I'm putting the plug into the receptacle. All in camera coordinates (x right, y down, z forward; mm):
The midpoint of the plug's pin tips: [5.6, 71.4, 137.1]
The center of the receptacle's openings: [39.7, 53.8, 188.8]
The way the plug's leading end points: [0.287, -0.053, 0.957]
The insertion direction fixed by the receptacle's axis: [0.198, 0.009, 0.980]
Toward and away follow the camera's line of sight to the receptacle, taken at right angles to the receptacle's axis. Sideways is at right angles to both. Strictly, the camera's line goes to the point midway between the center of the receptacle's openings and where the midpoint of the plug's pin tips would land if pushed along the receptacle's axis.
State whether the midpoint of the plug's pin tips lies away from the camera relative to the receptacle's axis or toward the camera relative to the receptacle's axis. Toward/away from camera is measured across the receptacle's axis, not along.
Away

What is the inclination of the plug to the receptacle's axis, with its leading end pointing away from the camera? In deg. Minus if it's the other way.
-4

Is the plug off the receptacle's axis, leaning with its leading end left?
No

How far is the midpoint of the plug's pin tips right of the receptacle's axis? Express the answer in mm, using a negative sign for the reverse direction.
-20.0
